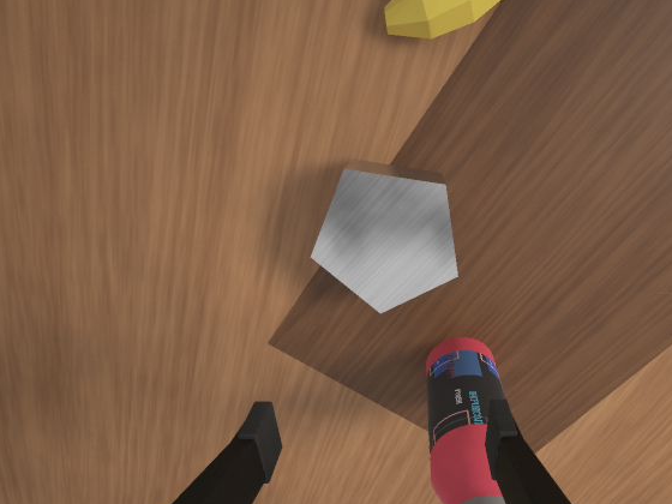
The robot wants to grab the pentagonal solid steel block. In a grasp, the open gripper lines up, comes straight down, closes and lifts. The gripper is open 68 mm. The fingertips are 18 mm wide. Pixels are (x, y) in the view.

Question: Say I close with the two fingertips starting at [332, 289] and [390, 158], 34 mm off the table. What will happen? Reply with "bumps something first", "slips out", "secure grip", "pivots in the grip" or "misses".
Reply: misses
